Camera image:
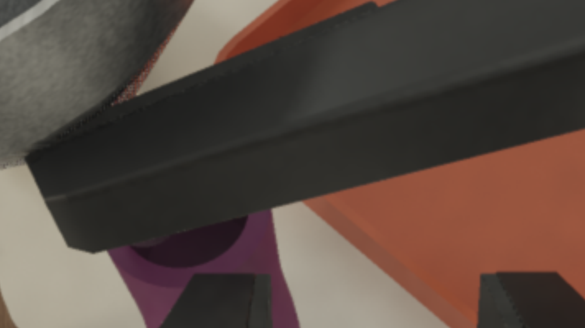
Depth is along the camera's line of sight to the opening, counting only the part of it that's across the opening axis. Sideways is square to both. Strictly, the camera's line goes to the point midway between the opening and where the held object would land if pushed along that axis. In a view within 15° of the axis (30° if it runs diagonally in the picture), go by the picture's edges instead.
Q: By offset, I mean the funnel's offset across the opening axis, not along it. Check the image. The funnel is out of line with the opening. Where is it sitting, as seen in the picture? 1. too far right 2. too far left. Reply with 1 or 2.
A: 2
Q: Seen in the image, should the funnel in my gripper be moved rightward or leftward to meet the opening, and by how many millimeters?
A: Rightward, 5 mm
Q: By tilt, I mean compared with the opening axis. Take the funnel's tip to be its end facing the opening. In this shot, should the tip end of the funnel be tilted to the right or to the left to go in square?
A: It should be tilted to the left.
